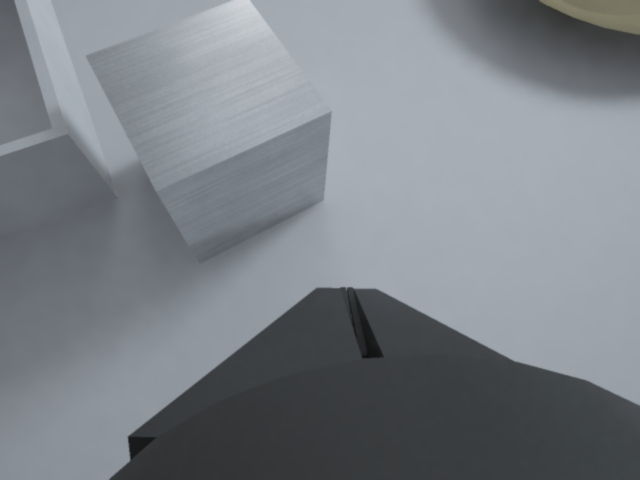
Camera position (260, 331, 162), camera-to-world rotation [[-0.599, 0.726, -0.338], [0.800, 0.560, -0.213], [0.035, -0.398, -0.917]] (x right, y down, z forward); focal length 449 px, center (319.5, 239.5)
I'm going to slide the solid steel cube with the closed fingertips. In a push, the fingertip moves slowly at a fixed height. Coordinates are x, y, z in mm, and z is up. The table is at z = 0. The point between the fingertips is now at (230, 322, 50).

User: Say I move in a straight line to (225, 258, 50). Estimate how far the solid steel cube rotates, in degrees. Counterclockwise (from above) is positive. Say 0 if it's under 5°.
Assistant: -20

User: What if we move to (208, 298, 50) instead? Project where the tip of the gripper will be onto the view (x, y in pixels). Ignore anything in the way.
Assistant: (321, 199)

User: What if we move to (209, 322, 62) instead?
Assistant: (398, 232)
